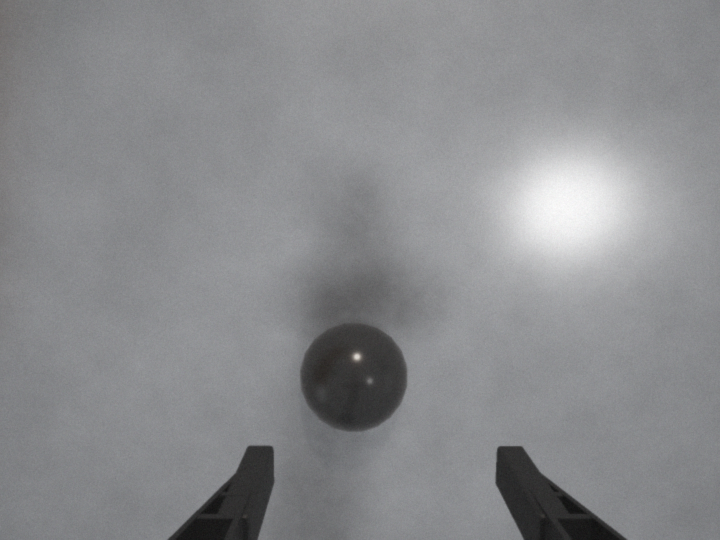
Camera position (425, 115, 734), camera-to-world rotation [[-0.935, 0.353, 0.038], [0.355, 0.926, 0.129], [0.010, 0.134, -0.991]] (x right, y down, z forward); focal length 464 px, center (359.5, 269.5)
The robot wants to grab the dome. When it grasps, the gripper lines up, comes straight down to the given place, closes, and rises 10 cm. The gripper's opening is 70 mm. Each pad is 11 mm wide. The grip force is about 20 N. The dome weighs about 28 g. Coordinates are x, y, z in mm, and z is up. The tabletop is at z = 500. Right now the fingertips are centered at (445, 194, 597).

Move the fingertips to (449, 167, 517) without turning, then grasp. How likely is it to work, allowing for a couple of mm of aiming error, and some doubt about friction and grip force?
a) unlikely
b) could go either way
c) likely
a

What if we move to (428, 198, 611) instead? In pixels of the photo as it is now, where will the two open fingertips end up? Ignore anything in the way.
(325, 482) and (569, 482)

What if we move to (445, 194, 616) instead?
(262, 501) and (515, 502)
